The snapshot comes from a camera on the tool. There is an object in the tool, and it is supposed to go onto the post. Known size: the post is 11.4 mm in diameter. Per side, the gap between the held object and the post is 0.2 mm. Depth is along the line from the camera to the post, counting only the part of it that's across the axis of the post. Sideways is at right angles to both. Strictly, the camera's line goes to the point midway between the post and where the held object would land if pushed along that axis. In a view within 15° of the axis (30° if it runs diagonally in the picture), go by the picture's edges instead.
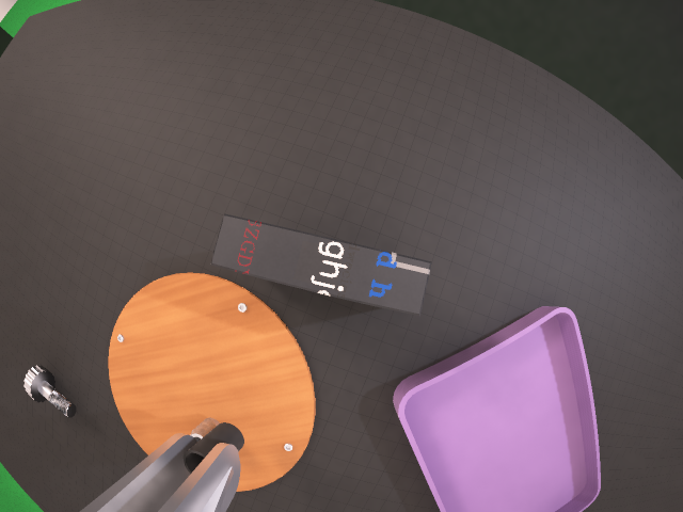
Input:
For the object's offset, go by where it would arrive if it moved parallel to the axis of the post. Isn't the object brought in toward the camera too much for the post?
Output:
Yes
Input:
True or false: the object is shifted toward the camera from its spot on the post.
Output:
True
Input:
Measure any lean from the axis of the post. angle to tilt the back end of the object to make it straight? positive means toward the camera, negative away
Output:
+7°
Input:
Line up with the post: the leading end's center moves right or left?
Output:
left
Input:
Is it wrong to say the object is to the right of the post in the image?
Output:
No
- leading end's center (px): (229, 436)
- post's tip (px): (198, 442)
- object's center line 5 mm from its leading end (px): (224, 441)
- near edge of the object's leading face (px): (237, 427)
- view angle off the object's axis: 41°
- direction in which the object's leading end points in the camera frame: [0.11, 0.07, 0.99]
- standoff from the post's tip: 1.0 mm
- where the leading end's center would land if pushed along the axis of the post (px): (230, 435)
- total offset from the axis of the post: 17.8 mm
